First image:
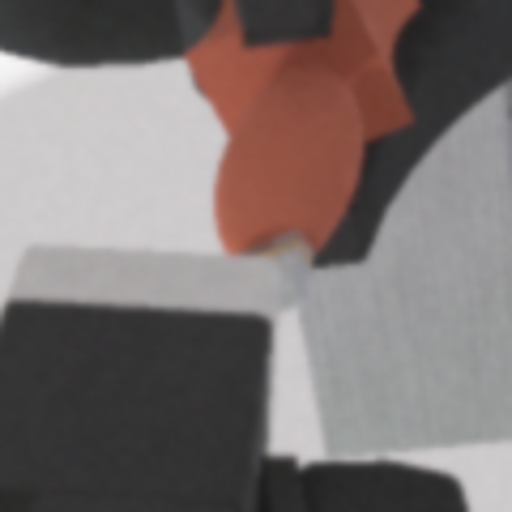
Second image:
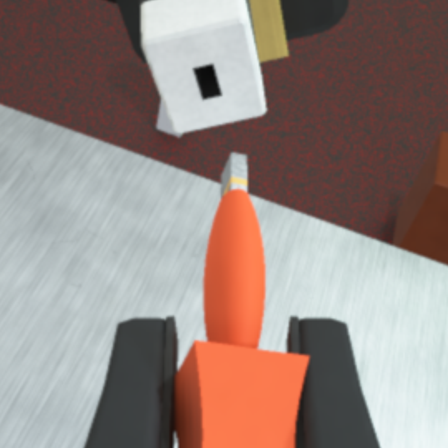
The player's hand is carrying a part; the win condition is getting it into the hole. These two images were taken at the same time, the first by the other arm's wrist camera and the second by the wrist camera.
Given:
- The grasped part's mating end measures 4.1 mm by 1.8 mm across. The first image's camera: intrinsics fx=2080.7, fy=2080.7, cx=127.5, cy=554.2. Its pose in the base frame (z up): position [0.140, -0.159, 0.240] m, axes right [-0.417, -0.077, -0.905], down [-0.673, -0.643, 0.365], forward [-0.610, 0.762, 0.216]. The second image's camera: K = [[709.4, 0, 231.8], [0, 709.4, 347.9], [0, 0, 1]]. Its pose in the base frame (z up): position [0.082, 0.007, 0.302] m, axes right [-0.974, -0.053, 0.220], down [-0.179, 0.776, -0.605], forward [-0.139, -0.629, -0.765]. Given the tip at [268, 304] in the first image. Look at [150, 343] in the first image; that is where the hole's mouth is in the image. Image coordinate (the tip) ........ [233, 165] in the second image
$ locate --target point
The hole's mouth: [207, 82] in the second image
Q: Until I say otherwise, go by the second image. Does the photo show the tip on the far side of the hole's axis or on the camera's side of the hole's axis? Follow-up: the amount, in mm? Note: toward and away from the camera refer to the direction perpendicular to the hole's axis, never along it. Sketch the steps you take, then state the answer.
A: The second image: tip at [233, 165], hole at [207, 82]
The first image: tip at [268, 304], hole at [150, 343]
Let g be the gap along the axis, d the offset away from the second image's camera, and s the offset to the right in the second image
s ≈ 1.9 mm
In the second image it looks 9.1 mm out along the axis: 0.65 g + 0.76 d - 0.01 s = 9.1
In the first image it looks 6.0 mm across the axis (right is positive): 0.94 d + 0.33 s = 6.0
Solving: g = 7.3 mm, d = 5.7 mm
Final answer: far side, 5.7 mm
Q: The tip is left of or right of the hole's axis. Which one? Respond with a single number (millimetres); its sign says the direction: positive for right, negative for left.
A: 1.9
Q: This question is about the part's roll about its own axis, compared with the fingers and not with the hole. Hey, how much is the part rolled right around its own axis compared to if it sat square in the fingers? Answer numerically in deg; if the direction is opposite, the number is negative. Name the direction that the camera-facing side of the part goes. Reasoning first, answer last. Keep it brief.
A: Across its tip, its midline runs from [226, 163] to [241, 166]
Square in the fingers, that would run from [225, 165] to [241, 165]
So it's rolled about 17° right
Final answer: 17
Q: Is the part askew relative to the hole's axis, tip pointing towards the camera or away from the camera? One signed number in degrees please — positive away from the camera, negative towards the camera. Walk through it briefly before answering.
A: If it were straight, the part would be seen about 47° from end-on
It's seen about 48° from end-on
Its tail end leans 48 - 47 = 1° away from the camera, so its tip points towards the camera
Final answer: -1
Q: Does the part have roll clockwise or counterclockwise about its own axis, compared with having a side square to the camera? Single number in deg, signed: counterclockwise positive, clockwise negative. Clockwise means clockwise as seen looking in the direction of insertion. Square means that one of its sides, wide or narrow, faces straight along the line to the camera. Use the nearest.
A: -17
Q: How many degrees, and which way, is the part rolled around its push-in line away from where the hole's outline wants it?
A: 29° clockwise.
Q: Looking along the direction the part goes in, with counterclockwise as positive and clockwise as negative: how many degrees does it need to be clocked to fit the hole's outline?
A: 29°
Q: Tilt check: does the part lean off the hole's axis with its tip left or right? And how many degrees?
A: right, 5 deg
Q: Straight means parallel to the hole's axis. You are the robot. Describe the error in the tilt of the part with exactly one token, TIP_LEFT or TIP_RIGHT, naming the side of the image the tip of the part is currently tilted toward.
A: TIP_RIGHT
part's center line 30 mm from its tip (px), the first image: [302, 66]
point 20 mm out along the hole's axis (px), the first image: [187, 188]
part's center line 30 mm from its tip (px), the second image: [234, 407]
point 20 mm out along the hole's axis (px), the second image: [221, 222]
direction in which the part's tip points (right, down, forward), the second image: [0.00, -0.89, 0.46]
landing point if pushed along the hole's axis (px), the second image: [228, 118]
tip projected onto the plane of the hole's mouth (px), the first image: [258, 368]
